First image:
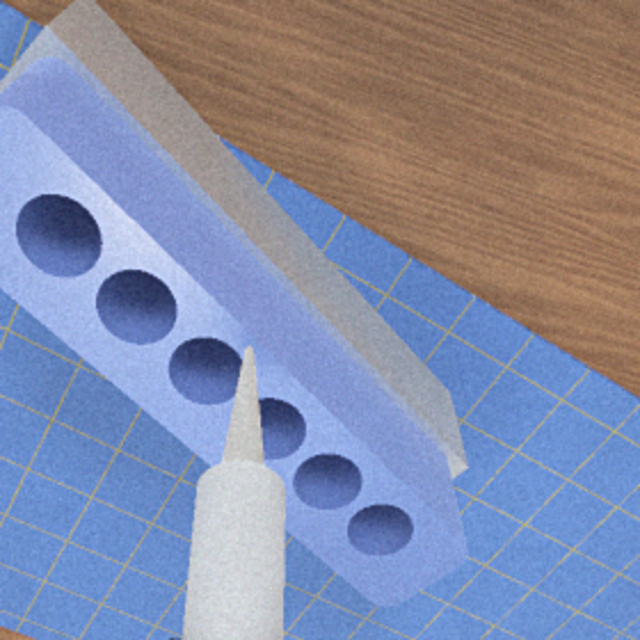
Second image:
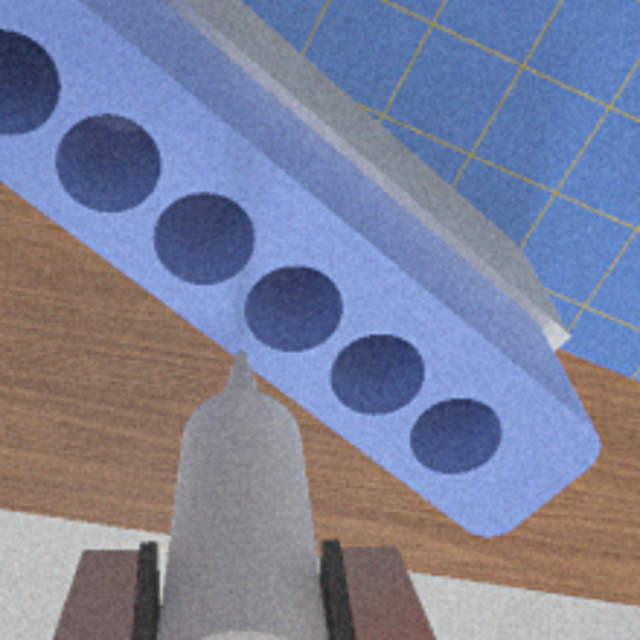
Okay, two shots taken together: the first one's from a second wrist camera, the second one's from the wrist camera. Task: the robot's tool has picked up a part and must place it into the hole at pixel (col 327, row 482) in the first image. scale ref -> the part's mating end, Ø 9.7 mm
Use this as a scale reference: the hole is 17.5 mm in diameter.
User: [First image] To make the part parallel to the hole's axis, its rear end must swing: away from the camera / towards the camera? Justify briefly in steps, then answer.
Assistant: If it were straight, the part would be seen about 28° from end-on
It's seen about 40° from end-on
Its rear end leans 40 - 28 = 12° away from the camera, so its tip points towards the camera
So: Towards

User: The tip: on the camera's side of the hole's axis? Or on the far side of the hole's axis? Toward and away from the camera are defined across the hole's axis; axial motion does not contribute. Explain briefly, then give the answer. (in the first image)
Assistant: The first image: tip at (249, 349), hole at (327, 482)
The second image: tip at (241, 355), hole at (108, 164)
Let g be the gap along the axis, d the offset away from the first image's camera, and s the offset to the right in the first image
s ≈ -19.2 mm
In the first image it looks -29.9 mm out along the axis: 0.58 g + 0.81 d + 0.06 s = -29.9
In the second image it looks 27.9 mm out along the axis: 0.37 g - 0.88 d + 0.29 s = 27.9
Solving: g = 2.2 mm, d = -37.1 mm
So: Camera's side

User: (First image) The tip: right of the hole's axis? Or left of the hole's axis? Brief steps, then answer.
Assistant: Tip at (249, 349), hole at (327, 482)
Gap along the axis ≈ 2.3 mm
Pushed straight in, it lands at (250, 345)
Its miss has a component of 80.6 px left
Scale that way ≈ 4.21 px/mm
Offset = 80.6 / 4.21 = 19.1 mm
So: Left
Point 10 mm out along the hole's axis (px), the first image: (328, 506)
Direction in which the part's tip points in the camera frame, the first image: [-0.01, -0.79, 0.61]
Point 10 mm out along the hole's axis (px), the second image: (103, 187)
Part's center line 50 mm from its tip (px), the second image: (241, 470)
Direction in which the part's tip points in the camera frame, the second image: [0.01, -0.26, 0.97]
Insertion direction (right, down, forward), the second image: [-0.02, -0.47, 0.89]
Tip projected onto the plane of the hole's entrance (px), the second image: (241, 348)
